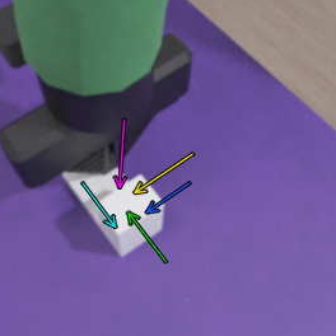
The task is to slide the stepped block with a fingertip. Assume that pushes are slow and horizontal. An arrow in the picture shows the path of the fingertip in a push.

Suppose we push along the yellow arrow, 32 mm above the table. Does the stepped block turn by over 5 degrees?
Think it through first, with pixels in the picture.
The push goes from [192, 154] to [134, 192].
In the picture, it goes mostly left.
The center of mass is at [121, 207]. Projected to the push's height, it's at [120, 201].
The push's line passes through the center of mass.
Pushing left, through the center of mass, slides it with almost no turn.
Answer: No
